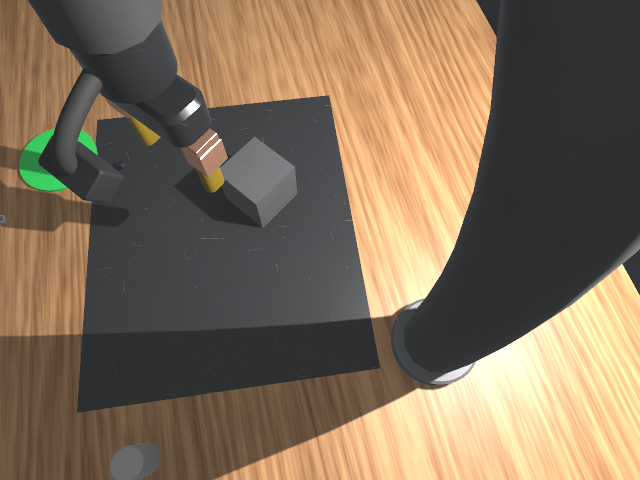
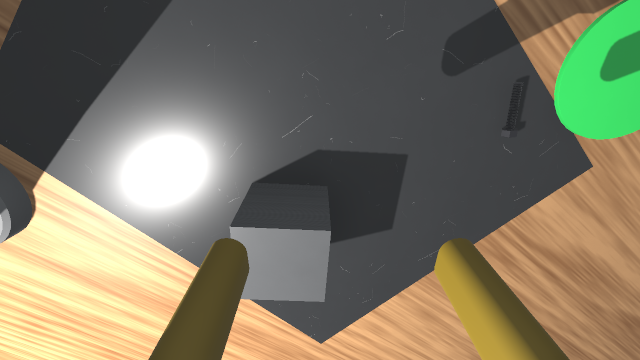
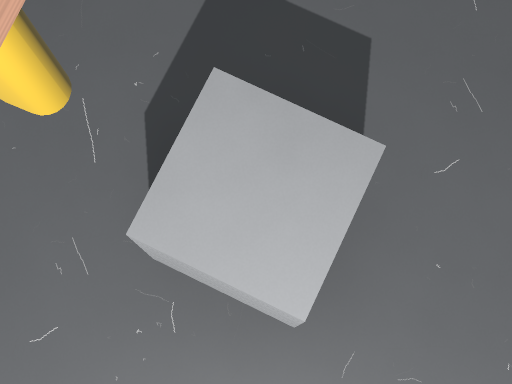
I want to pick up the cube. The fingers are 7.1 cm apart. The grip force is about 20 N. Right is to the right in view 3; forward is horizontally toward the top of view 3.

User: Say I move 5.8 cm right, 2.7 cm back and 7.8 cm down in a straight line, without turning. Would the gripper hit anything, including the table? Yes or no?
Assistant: Yes
